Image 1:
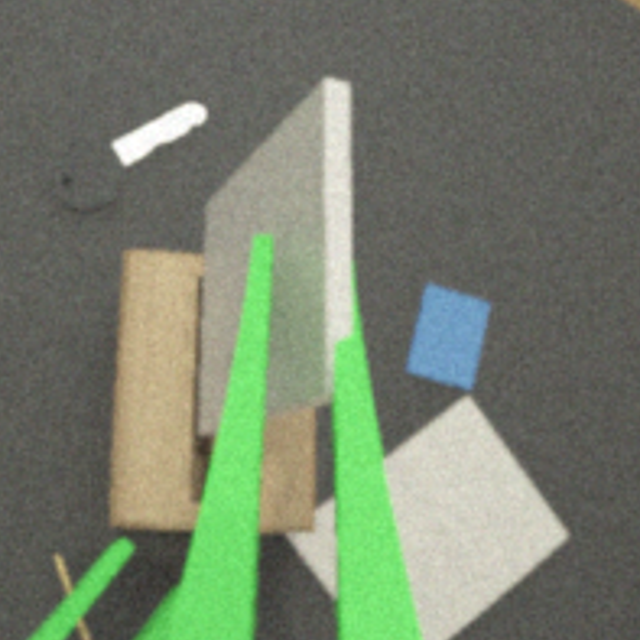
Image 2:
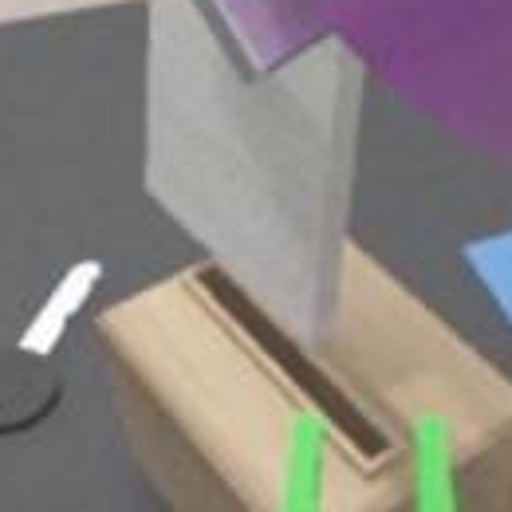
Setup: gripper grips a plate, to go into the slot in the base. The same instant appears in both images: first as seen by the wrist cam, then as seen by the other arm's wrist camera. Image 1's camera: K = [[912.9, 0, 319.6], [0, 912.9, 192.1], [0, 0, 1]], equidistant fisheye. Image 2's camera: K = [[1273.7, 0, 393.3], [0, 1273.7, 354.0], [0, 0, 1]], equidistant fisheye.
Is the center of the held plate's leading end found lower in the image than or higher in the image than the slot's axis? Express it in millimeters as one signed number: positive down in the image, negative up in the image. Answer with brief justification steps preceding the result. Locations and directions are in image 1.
Leading end at [211, 316], slot at [203, 387]
Gap along the axis ≈ 12.3 mm
Pushed straight in, it lands at [207, 325]
Its miss has a component of 62.3 px up in the image
Scale that way ≈ 3.64 px/mm
Offset = 62.3 / 3.64 = 17.1 mm
Answer: -17.1
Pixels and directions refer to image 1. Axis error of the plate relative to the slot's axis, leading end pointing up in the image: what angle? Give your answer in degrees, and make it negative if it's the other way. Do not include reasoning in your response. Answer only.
-2
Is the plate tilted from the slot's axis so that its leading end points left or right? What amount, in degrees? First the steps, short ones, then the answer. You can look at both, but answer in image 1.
Leading end at [211, 316]
50 mm back along its center line: [283, 266]
If it were straight, that would be at [233, 269]
The difference has a component of 50.4 px right
At about 4.75 px/mm, that's 50.4 / 4.75 = 10.6 mm
Its top leans asin(10.6 / 50) = 12° that way, so its leading end points left
Answer: 12° left
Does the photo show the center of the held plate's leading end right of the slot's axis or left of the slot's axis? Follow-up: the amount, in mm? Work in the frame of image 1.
0.5 mm right
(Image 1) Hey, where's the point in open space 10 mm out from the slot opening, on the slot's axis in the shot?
[207, 383]
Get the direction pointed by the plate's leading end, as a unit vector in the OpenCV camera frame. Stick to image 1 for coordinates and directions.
[-0.41, 0.33, 0.85]
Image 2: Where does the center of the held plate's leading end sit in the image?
[232, 259]
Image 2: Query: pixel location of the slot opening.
[285, 353]
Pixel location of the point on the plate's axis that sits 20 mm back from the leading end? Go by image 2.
[237, 169]
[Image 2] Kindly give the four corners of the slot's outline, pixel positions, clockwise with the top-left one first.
[192, 274], [215, 262], [394, 444], [368, 460]
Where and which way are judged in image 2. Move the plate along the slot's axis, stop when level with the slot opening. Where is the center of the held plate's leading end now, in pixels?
[240, 304]
